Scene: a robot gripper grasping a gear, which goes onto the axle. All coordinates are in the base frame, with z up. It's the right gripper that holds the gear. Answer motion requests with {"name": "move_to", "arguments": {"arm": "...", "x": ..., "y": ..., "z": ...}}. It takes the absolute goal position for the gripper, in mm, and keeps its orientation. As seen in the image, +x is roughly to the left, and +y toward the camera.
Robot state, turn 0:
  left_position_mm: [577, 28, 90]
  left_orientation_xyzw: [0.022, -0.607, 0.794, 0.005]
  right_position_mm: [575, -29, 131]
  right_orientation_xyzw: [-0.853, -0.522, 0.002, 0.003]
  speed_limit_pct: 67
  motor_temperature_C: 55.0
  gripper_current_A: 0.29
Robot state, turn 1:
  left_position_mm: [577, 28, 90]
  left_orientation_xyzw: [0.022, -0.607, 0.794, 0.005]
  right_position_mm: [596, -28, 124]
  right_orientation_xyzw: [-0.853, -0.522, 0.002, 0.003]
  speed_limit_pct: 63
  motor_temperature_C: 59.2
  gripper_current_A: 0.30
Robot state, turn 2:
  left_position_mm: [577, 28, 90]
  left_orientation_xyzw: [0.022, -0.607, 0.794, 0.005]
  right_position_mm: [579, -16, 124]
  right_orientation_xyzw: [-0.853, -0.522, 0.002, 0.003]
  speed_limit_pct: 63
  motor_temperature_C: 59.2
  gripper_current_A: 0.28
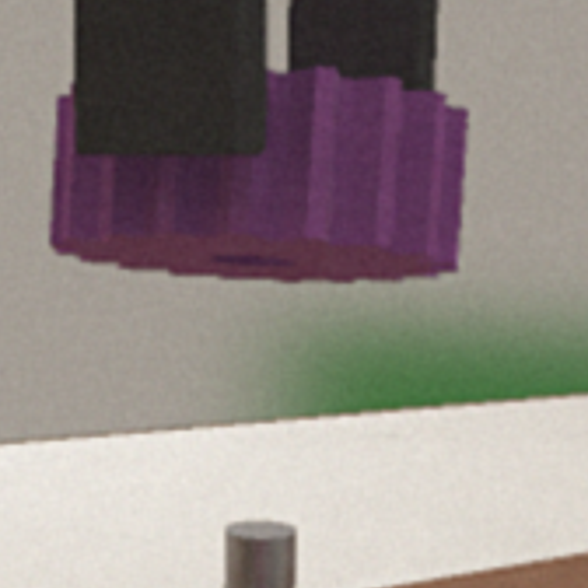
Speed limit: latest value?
63%
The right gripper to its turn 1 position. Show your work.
Now at [579, -16, 124]
Move by [17, -12, 0]
x: 579 + 17 = 596
y: -16 - 12 = -28
z: 124 + 0 = 124
=> {"name": "move_to", "arguments": {"arm": "right", "x": 596, "y": -28, "z": 124}}
